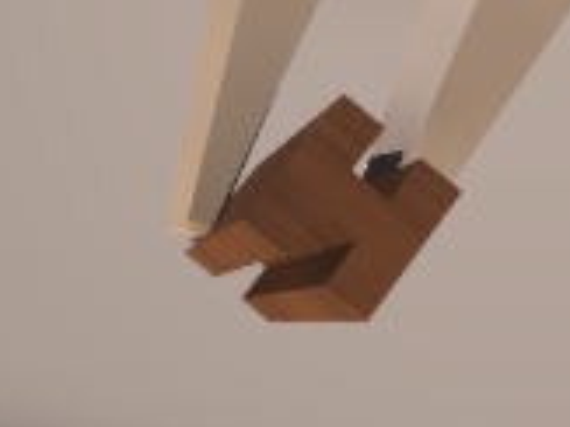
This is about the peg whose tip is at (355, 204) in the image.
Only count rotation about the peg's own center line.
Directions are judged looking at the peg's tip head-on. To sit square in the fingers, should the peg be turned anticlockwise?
yes

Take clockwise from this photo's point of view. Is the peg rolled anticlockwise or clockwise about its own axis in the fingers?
clockwise

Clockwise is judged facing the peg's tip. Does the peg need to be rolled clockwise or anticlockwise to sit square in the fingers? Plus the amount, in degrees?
anticlockwise, 16.0°
